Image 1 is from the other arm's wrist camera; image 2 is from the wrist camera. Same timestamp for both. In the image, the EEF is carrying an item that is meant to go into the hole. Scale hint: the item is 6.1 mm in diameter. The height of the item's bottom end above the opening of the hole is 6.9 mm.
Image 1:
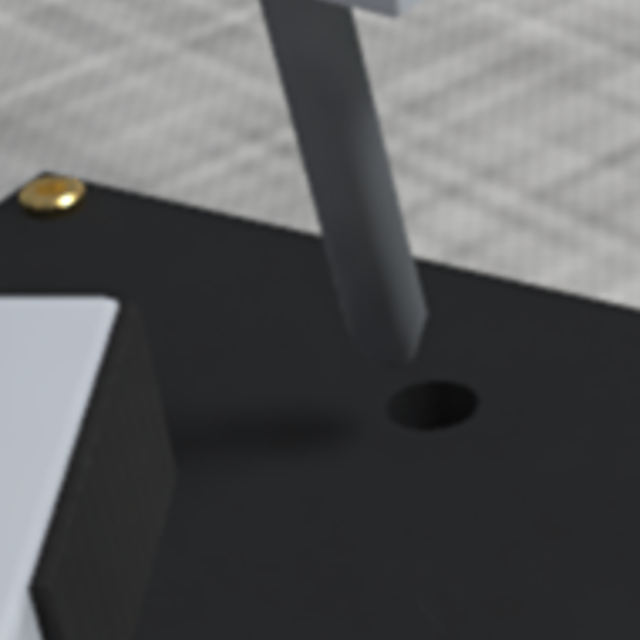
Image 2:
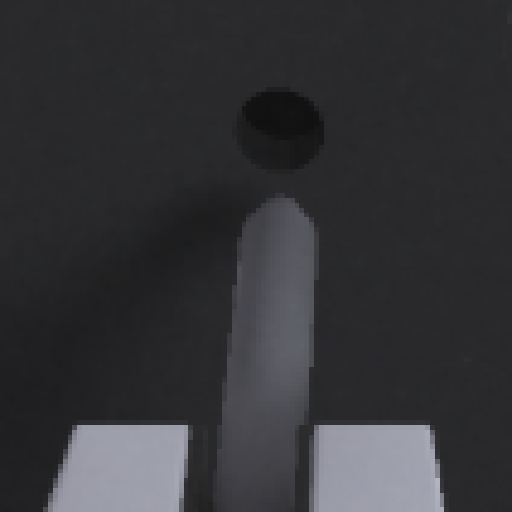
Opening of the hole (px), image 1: (432, 405)
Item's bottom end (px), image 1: (395, 355)
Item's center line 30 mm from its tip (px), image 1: (311, 27)
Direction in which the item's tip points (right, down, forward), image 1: [0.09, 0.76, 0.65]
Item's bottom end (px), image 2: (281, 211)
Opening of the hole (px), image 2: (279, 131)
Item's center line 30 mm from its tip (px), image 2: (261, 455)
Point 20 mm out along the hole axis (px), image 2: (266, 238)
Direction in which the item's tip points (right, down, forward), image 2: [0.00, -0.68, 0.73]
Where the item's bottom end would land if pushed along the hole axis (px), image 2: (285, 176)
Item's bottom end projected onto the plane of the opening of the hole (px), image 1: (404, 430)

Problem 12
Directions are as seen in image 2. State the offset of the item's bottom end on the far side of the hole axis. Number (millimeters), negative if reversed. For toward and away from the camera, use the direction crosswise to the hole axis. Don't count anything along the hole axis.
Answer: +4.0

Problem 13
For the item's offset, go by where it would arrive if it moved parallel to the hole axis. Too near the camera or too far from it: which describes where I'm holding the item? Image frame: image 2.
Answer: Too far from it.

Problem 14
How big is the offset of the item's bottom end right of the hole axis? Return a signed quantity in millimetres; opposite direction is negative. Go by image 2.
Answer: +0.9

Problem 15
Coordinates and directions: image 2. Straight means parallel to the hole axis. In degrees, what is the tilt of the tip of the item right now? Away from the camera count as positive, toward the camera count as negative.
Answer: -8.9°

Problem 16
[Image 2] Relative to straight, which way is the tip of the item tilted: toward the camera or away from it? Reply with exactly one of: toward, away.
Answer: toward
